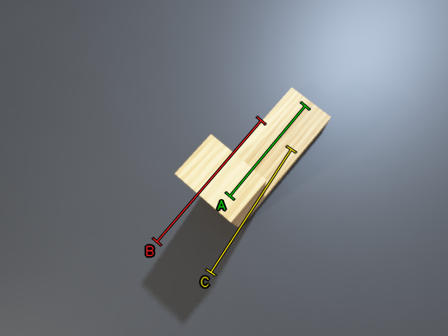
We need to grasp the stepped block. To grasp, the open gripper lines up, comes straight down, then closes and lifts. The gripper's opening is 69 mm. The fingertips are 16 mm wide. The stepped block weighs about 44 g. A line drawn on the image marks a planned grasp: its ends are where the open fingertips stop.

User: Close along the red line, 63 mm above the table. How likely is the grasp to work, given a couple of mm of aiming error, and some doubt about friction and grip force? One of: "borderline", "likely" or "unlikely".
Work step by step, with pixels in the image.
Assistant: Open fingertips: (156, 241) and (261, 120)
Way in: clear.
The fingers overlap it by 6 mm from their tips.
Width at the pads: 22 mm
Once gripped, the pads press on it head-on.
Weight: about 44 g
Center of mass: (246, 171), 15 mm horizontally from the middle of where it's gripped
The pads can hold that.
Answer: likely
